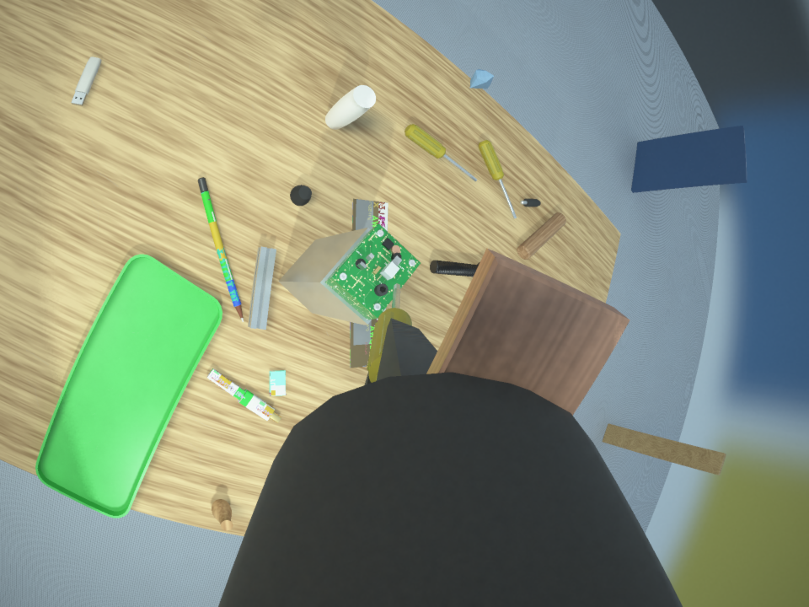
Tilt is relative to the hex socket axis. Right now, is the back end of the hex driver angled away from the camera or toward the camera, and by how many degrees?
Toward the camera, 30.2 degrees
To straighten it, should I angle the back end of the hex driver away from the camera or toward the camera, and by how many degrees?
Away from the camera, 30.2 degrees
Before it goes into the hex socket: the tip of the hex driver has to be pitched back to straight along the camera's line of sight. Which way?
Toward the lens
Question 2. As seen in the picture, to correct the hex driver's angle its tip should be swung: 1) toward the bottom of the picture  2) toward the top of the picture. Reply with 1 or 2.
1
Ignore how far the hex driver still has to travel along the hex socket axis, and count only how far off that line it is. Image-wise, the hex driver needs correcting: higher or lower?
Higher
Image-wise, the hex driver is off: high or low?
Low
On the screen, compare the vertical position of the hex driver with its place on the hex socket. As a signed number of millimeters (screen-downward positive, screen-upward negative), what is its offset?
+1.5 mm
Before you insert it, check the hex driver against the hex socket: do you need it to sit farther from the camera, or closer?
Closer
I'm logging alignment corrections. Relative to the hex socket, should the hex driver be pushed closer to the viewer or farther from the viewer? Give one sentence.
It should be pushed closer to the viewer.
